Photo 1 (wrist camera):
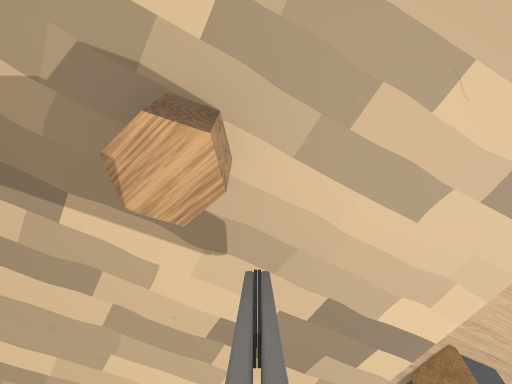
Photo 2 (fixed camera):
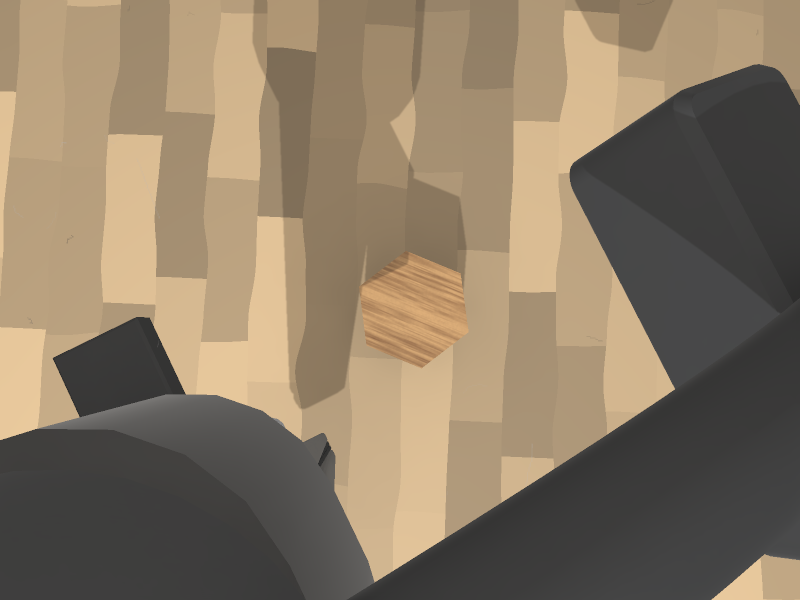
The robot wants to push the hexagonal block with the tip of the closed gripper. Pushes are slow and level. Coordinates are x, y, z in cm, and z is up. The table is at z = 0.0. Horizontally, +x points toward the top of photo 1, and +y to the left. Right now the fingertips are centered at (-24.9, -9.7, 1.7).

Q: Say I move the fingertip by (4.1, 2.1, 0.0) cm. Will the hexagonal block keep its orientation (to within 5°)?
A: Yes.
